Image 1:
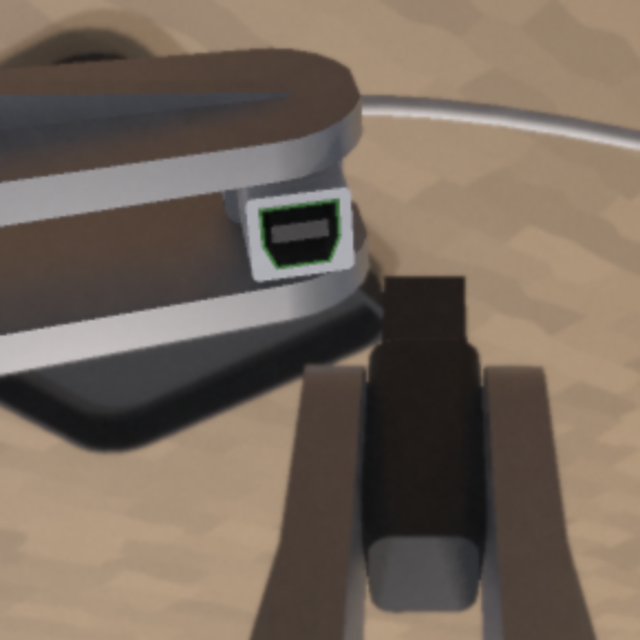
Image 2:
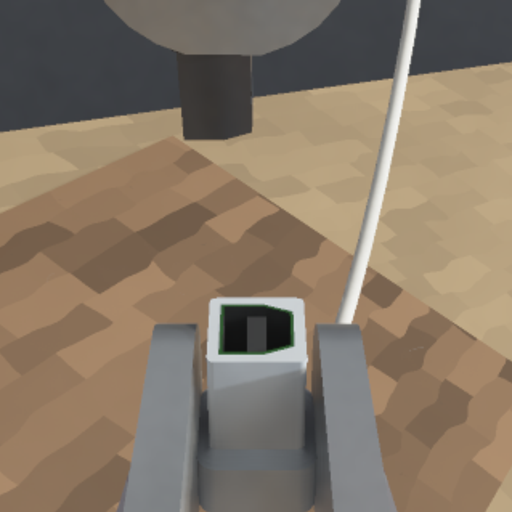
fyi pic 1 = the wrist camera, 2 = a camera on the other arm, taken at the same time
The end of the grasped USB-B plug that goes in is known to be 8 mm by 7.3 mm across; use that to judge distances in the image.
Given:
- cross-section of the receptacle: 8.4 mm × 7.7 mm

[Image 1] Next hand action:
Swing the grasped USB-B plug's back end 12° right and 4° to the far side, pivoting on its leading end. Shift the grasped USB-B plug 10.2 mm left and 2.0 mm to the far side. Then guide it straight in.
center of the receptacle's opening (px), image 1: [301, 235]
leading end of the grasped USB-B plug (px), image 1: [425, 304]
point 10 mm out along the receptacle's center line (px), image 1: [315, 285]
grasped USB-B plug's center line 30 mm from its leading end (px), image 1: [423, 512]
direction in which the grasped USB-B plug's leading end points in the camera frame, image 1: [-0.01, -0.54, 0.84]
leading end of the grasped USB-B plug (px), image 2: [219, 117]
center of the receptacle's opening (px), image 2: [256, 328]
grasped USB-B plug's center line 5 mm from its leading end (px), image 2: [217, 81]
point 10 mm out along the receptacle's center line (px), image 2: [256, 255]
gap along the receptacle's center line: 21.8 mm
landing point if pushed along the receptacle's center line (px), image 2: [222, 279]
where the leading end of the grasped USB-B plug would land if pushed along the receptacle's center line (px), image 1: [382, 193]
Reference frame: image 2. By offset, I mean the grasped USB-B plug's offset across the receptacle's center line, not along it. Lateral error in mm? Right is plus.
-3.9 mm
